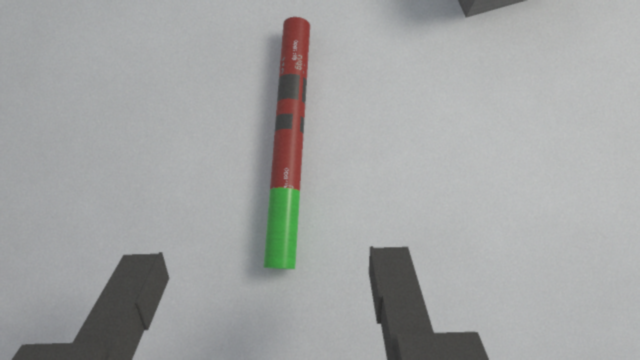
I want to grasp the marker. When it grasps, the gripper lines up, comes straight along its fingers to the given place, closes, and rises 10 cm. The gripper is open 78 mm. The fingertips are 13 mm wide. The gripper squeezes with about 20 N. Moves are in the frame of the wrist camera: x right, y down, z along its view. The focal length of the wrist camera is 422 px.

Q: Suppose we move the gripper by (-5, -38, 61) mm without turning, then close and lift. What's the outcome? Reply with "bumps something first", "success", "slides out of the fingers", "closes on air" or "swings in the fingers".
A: success

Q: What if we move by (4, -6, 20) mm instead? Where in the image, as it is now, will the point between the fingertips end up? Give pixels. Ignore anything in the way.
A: (282, 239)

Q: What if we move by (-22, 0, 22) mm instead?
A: (223, 252)

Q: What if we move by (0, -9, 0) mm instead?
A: (267, 239)
